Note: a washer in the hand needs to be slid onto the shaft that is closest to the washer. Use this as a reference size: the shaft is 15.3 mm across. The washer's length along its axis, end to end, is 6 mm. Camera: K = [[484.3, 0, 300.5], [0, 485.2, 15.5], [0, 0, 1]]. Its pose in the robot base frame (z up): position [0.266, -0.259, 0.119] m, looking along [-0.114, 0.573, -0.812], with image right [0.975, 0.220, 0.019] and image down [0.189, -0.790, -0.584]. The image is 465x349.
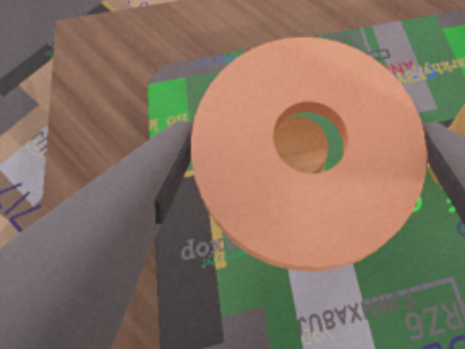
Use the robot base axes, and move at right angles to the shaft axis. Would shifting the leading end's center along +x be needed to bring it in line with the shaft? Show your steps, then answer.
Move right ≈ -2.6 mm, along [0.99, 0.17, 0.00]
Move farther from the camera ≈ 3.0 mm, along [-0.16, 0.99, 0.00]
x: -2.6 × 0.99 + 3.0 × -0.16 = -3.1 mm
=> no

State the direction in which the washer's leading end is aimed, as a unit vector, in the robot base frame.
[-0.07, -0.01, -1.00]

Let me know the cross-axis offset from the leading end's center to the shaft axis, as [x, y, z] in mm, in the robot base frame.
[-3.1, 2.6, 0.0]
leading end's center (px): (308, 145)
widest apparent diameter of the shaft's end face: 62 px
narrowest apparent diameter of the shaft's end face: 60 px
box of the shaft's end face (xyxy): [265, 116, 327, 176]
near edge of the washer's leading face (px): (301, 271)
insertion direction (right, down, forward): [-0.02, 0.58, 0.81]
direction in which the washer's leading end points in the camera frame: [-0.08, 0.58, 0.81]
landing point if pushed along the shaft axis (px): (306, 158)
